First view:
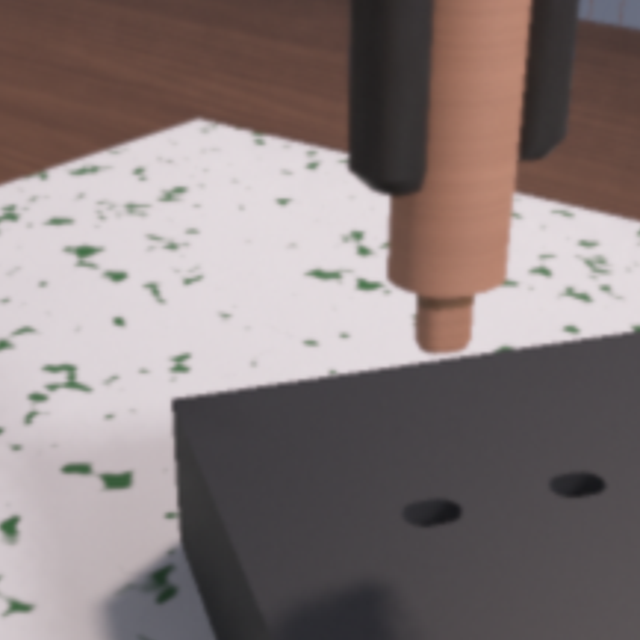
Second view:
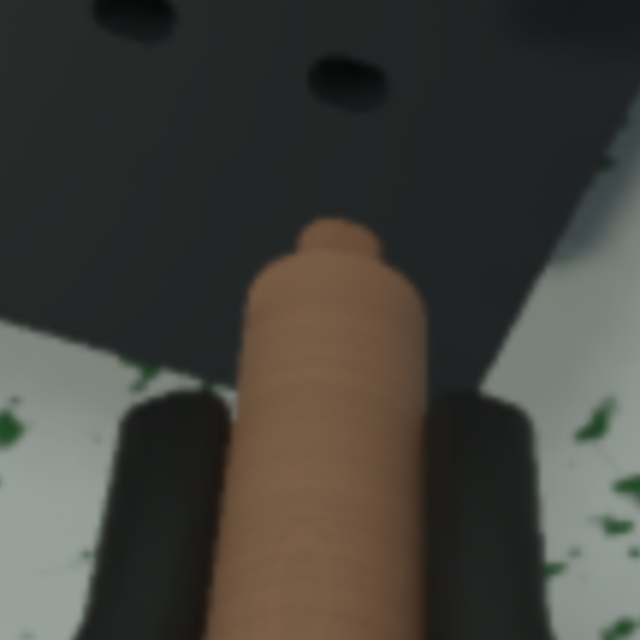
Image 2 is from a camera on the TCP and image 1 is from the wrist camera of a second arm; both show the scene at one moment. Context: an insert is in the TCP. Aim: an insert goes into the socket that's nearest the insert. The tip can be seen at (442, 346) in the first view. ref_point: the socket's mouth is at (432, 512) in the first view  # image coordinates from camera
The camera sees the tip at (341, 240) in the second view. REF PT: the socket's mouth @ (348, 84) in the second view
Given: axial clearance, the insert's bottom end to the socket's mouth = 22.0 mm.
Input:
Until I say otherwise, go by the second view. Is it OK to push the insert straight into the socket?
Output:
Yes. It's lined up and straight, so guide it straight in.

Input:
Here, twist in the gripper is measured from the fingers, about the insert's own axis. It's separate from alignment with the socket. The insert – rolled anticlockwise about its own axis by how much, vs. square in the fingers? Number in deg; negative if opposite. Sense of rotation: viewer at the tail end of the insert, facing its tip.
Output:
-21

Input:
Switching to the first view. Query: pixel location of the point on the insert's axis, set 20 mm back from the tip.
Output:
(453, 168)

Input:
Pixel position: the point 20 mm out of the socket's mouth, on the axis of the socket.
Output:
(440, 360)

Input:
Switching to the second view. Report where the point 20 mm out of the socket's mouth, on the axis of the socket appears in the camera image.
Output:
(340, 227)

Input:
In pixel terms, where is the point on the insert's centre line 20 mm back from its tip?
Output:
(329, 428)

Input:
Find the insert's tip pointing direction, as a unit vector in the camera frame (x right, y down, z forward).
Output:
[-0.01, -0.44, 0.90]

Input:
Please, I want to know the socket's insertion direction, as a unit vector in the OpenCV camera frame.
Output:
[-0.01, -0.45, 0.89]

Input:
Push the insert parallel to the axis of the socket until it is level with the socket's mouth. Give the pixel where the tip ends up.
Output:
(350, 81)

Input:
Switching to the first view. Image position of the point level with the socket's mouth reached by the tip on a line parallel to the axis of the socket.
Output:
(432, 514)
